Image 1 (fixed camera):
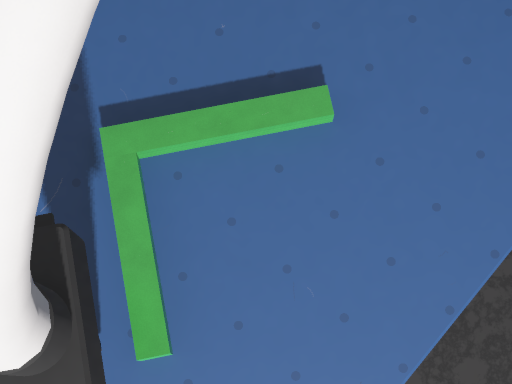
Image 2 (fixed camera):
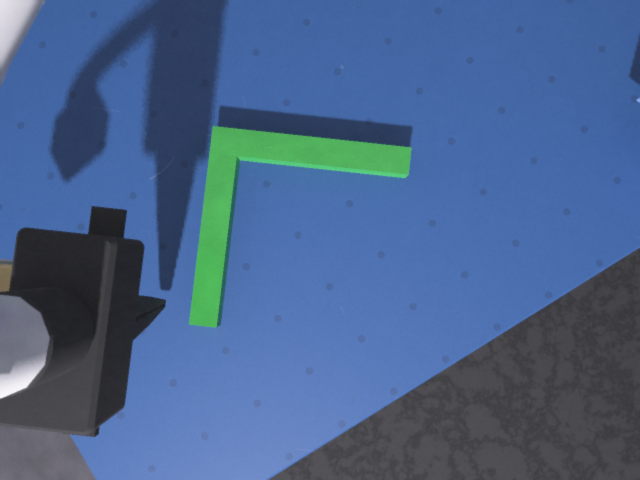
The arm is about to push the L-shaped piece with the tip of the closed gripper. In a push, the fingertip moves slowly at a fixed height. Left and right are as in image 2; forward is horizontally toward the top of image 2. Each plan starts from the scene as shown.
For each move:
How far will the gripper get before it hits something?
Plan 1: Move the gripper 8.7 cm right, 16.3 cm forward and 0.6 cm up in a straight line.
About 6.0 cm
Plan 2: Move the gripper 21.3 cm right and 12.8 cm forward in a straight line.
About 2.8 cm
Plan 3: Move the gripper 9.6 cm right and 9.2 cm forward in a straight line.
About 3.4 cm
